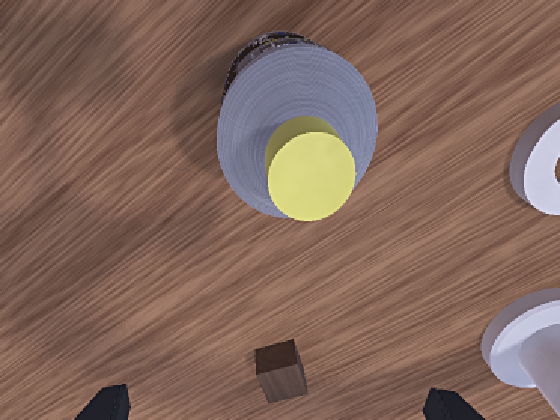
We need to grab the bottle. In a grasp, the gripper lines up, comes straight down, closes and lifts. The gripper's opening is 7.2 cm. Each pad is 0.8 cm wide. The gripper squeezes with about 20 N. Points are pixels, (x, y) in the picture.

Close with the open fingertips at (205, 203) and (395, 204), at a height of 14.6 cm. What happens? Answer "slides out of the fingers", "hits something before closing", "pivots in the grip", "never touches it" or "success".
slides out of the fingers
